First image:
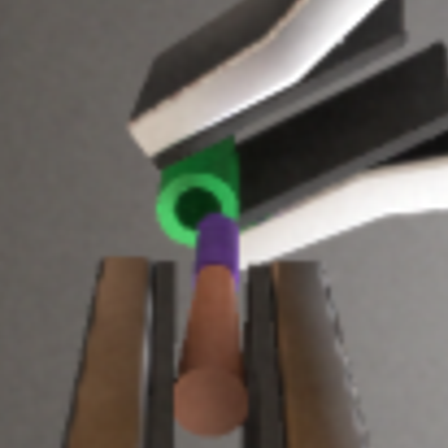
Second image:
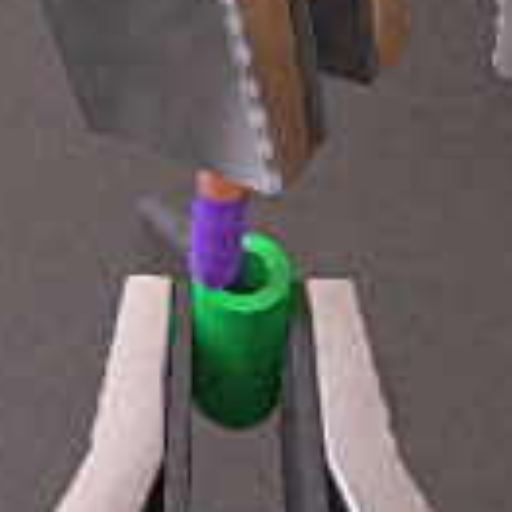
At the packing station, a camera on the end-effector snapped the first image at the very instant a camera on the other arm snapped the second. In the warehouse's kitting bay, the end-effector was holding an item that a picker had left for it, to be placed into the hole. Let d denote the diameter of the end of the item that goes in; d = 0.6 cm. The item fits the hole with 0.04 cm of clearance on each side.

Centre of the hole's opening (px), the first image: (197, 209)
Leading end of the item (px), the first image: (218, 224)
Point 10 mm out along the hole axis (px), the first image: (195, 246)
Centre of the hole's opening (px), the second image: (241, 271)
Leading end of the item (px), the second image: (213, 278)
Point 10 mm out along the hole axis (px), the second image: (244, 213)
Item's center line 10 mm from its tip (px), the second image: (218, 221)
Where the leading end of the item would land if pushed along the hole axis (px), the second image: (213, 279)
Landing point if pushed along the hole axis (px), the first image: (218, 223)

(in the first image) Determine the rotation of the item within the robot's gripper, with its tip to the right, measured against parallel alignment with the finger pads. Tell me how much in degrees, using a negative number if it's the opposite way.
3

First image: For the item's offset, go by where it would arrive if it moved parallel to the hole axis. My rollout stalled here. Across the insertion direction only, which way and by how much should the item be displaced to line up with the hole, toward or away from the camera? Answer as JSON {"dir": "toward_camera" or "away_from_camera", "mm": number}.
{"dir": "toward_camera", "mm": 2.1}

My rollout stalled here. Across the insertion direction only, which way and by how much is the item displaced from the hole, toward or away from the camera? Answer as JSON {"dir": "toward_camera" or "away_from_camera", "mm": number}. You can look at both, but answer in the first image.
{"dir": "away_from_camera", "mm": 2.1}

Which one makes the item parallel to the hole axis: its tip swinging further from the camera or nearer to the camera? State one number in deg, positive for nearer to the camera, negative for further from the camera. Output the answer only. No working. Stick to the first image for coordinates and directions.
2

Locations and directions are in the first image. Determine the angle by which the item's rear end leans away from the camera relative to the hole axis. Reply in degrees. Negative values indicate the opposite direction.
-2

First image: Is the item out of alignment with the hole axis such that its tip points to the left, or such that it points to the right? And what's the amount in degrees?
1° right

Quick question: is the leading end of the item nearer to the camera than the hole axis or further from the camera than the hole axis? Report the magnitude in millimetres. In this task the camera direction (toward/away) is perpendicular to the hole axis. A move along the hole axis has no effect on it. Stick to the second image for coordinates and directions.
1.5 mm nearer

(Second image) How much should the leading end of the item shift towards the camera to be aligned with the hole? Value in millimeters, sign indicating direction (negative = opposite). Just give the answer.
-1.5
